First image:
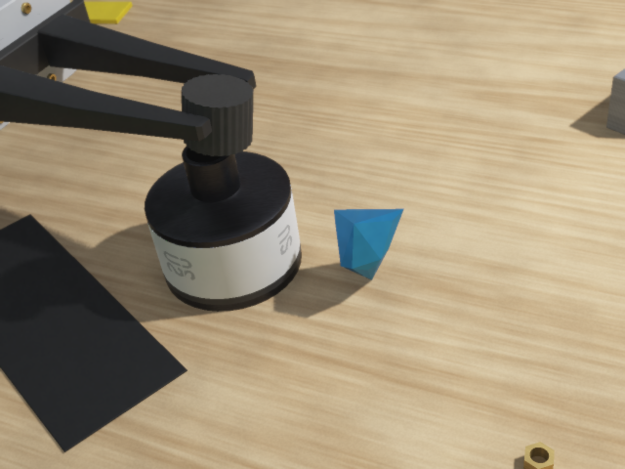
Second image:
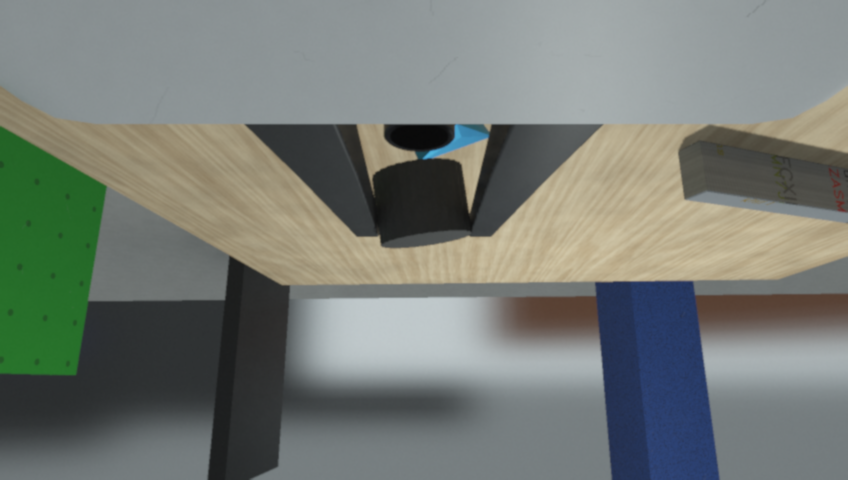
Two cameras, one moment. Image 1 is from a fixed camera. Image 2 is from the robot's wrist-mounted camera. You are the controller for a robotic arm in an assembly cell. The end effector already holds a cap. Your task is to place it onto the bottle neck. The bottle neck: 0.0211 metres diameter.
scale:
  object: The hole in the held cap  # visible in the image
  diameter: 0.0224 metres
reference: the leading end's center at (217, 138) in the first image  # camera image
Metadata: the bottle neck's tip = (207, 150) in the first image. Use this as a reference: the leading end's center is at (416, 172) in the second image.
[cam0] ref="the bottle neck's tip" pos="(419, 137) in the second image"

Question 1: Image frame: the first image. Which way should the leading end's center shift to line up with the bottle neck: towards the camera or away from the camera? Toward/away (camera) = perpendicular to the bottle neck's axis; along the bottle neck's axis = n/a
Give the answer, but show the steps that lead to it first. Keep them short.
The first image: leading end at (217, 138), bottle neck at (207, 150)
The second image: leading end at (416, 172), bottle neck at (419, 137)
Let g be the gap along the axis, d the offset away from the first image's camera, and s the offset to the right in the first image
s ≈ 5.2 mm
In the first image it looks 3.7 mm out along the axis: 0.83 g + 0.55 d = 3.7
In the second image it looks 10.4 mm out along the axis: 0.9 g - 0.28 d + 0.33 s = 10.4
Solving: g = 8.0 mm, d = -5.3 mm
Final answer: Away
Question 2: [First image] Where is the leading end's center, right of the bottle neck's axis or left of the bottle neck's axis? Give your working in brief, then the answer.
Leading end at (217, 138), bottle neck at (207, 150)
Gap along the axis ≈ 8.0 mm
Pushed straight on, it lands at (221, 154)
Its miss has a component of 12.9 px right
Scale that way ≈ 2.49 px/mm
Offset = 12.9 / 2.49 = 5.2 mm
Final answer: Right
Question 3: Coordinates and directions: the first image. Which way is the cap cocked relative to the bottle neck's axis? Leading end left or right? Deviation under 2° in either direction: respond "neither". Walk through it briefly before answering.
Leading end at (217, 138)
20 mm back along its center line: (217, 92)
If it were straight, that would be at (208, 94)
The difference has a component of 9.7 px right
At about 2.64 px/mm, that's 9.7 / 2.64 = 3.7 mm
Its back end leans asin(3.7 / 20) = 11° that way, so its leading end points left
Final answer: Left
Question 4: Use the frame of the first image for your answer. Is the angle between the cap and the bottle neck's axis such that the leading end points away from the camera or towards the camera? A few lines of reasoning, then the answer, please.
If it were straight, the cap would be seen about 57° from end-on
It's seen about 59° from end-on
Its back end leans 59 - 57 = 2° away from the camera, so its leading end points towards the camera
Final answer: Towards
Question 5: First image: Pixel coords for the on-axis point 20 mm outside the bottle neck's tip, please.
(197, 108)
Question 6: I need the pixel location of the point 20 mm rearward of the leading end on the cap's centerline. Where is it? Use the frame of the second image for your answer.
(426, 237)
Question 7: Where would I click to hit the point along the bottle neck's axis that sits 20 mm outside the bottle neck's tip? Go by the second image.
(419, 201)
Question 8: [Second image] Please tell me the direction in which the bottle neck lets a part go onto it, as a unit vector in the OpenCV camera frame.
[0.00, -0.97, 0.26]
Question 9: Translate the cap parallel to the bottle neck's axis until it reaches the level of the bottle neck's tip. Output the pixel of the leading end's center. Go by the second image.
(417, 148)
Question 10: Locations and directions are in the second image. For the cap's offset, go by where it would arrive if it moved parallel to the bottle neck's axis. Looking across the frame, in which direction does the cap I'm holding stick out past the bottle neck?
To the left.
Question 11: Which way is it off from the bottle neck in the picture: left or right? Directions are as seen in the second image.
Left
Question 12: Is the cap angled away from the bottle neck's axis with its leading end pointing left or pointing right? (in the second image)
Left
